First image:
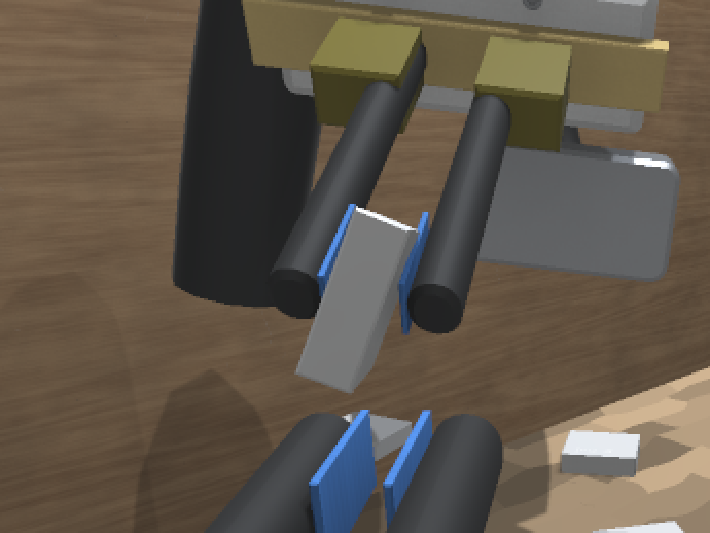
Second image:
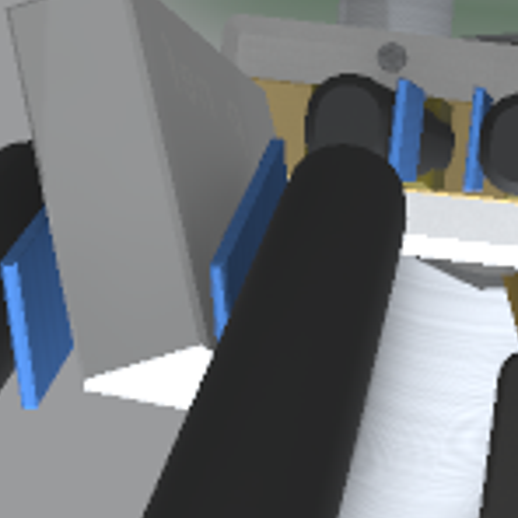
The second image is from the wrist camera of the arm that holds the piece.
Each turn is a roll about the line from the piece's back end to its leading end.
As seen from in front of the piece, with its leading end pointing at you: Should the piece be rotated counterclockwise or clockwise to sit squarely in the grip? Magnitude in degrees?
16.3° counterclockwise
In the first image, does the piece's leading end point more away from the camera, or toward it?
Toward
